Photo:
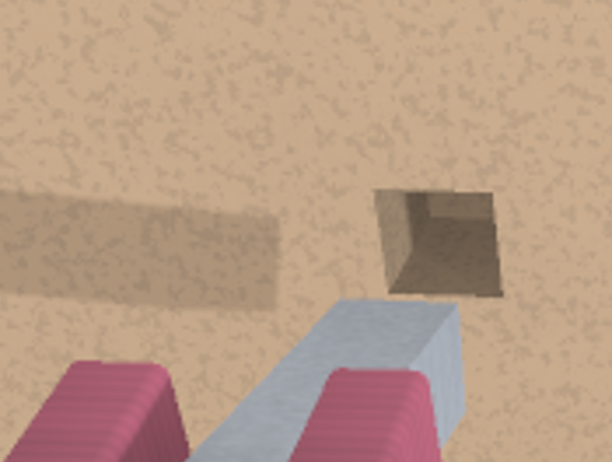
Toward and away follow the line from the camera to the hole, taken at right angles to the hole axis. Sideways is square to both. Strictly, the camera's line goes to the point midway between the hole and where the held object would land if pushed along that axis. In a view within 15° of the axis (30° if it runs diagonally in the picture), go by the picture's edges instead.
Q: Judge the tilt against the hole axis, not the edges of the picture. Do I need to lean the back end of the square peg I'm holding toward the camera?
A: No.
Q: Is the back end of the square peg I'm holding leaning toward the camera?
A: Yes.
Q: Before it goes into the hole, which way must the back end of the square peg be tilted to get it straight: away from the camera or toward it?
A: The back end must be tilted 7.2° away from the camera.
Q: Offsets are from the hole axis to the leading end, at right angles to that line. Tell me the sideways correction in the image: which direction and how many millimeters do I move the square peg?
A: Left, 1.7 mm
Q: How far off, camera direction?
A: 1.2 mm too far from the camera.
